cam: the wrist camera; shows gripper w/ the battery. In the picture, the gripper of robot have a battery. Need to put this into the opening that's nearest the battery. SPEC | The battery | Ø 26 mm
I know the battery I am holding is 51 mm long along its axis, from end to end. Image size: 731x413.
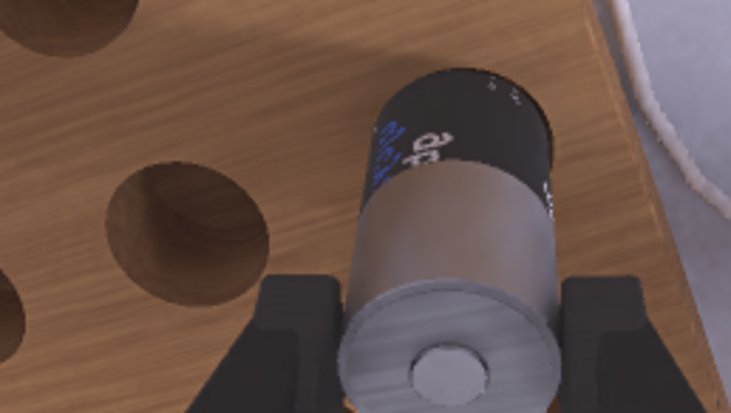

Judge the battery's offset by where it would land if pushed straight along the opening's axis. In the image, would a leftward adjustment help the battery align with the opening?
No

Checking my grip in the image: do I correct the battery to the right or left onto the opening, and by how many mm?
Right, 0.7 mm

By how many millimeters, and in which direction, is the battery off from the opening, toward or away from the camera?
1.0 mm toward the camera

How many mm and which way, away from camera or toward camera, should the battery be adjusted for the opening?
1.0 mm away from the camera.

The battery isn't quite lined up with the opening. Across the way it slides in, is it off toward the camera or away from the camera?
toward

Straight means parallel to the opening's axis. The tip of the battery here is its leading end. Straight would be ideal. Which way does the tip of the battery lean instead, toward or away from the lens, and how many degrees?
Toward the lens, 4°

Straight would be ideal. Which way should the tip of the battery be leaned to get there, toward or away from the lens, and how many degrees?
Away from the lens, 4°

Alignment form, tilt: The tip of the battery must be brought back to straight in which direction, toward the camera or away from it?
The tip must be brought back 4° away from the camera.
